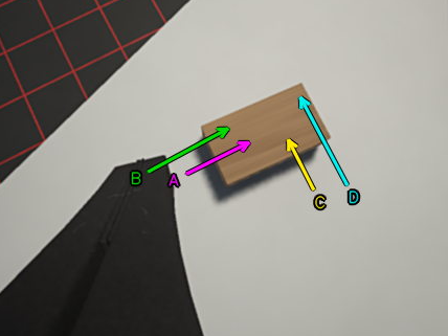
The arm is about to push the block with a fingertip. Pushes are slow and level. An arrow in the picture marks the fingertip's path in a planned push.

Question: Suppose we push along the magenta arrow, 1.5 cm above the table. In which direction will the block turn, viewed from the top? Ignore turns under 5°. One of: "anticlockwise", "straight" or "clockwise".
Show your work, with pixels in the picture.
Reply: The push goes from (187, 173) to (248, 142).
In the picture, it goes mostly right.
The center of mass is at (262, 136).
The push's line passes through the center of mass.
Pushing right, through the center of mass, slides it with almost no turn.
Answer: straight
